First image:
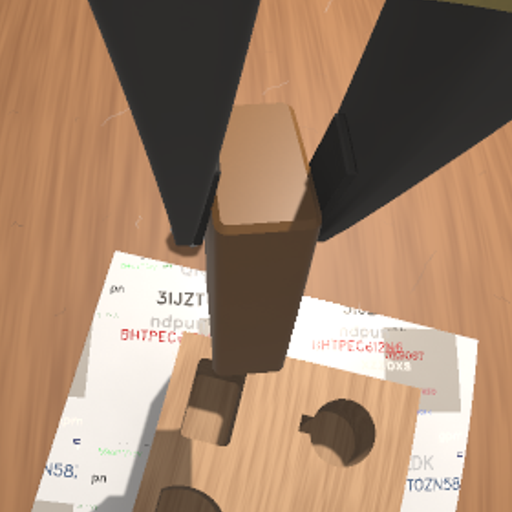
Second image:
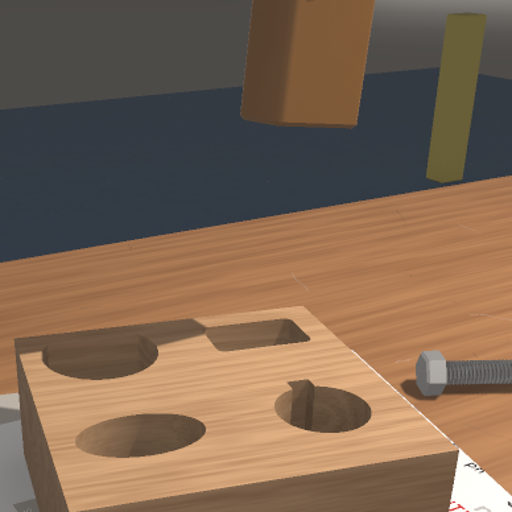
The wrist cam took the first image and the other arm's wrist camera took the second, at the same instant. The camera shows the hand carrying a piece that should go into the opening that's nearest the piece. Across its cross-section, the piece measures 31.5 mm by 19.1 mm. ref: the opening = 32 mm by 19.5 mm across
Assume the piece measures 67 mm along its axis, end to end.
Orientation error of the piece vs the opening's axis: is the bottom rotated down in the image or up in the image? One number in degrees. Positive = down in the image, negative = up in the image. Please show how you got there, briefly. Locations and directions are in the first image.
Bottom at [243, 322]
50 mm back along its center line: [253, 214]
If it were straight, that would be at [271, 242]
The difference has a component of 29.6 px up in the image
At about 4.38 px/mm, that's 29.6 / 4.38 = 6.8 mm
Its top leans asin(6.8 / 50) = 8° that way, so its bottom points down in the image
Answer: 8
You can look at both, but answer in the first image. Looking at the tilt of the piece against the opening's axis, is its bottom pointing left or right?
Right
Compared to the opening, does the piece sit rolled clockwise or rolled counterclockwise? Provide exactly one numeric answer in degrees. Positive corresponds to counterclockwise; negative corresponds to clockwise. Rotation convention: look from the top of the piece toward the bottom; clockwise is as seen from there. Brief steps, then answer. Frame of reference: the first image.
Across its bottom, its midline runs from [213, 325] to [273, 320]
Matched to the opening, that would run from [214, 316] to [272, 328]
So it's rolled about 18° counterclockwise
Answer: 18
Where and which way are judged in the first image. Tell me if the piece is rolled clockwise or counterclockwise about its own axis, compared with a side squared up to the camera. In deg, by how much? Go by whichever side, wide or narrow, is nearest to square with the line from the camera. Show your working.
Across its bottom, its midline runs from [213, 325] to [273, 320]
Square to the camera, that would run from [214, 319] to [273, 325]
So it's rolled about 11° counterclockwise
Answer: Counterclockwise, 11°
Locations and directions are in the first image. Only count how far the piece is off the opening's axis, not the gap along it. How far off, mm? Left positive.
-3.9 mm
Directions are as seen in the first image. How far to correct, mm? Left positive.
3.9 mm
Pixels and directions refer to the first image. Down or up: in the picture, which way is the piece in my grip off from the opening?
up
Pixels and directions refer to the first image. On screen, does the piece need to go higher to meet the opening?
No
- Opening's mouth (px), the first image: [214, 401]
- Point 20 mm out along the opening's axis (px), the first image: [218, 390]
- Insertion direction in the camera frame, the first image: [0.08, 0.37, 0.93]
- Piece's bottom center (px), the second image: [298, 124]
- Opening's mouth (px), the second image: [255, 334]
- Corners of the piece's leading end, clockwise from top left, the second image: [242, 119], [315, 122], [353, 128], [278, 126]
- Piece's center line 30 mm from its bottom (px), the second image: [312, 14]
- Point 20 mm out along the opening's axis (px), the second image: [258, 276]
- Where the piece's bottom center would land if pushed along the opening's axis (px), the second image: [284, 332]
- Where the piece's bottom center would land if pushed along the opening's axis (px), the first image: [223, 378]
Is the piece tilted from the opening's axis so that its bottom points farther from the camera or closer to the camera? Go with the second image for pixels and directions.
Closer
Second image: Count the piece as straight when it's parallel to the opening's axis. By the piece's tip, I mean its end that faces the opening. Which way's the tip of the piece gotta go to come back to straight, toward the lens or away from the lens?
Away
